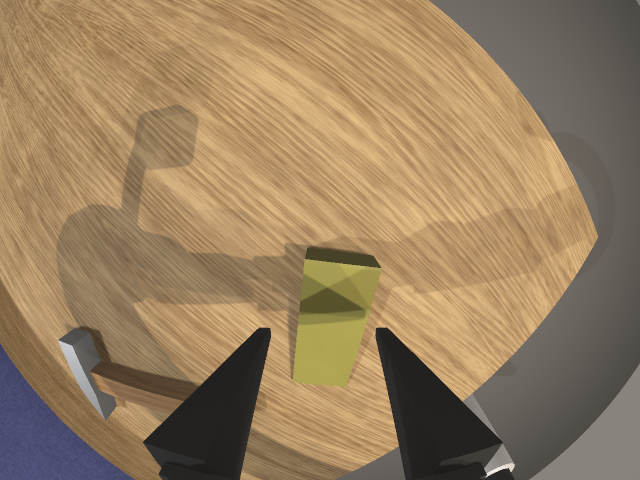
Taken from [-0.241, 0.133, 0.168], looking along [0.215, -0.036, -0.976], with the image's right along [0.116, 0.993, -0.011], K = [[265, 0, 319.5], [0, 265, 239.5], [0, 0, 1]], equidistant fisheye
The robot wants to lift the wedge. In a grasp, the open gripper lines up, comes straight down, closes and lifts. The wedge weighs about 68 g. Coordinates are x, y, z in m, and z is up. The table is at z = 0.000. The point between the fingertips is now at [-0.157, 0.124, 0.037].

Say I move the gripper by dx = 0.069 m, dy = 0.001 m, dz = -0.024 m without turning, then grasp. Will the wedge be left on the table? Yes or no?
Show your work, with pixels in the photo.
Open fingertips: [295, 386] and [373, 385]
Their height above the table: 0.012 m
Way in: clear.
Between the pads: nothing. They close 0.007 m short of it.
Answer: Yes
